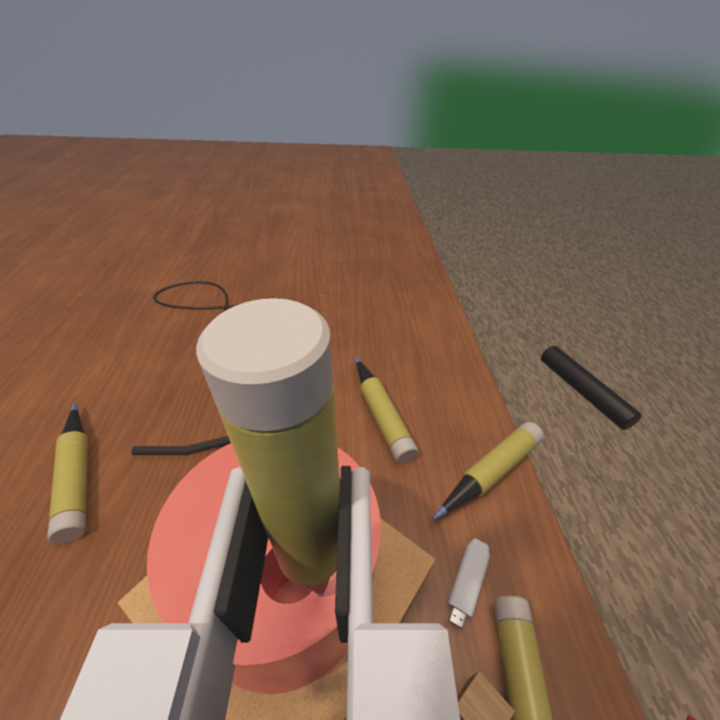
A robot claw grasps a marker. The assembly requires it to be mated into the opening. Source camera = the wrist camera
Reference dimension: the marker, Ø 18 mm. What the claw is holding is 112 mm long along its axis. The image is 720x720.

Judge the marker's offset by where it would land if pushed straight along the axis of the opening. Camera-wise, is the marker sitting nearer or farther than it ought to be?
nearer
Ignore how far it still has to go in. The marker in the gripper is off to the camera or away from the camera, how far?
To the camera, 10.7 mm.
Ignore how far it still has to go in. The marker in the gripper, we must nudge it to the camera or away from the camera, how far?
Away from the camera, 10.7 mm.
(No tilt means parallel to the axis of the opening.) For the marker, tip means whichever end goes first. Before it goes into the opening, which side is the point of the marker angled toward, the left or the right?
It's angled toward the right.
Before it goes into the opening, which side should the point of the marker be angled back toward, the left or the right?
It should be angled back toward the left.
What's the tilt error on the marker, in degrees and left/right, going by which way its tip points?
2° right
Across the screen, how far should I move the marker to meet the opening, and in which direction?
8.8 mm to the left
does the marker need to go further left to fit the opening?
yes
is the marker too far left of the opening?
no
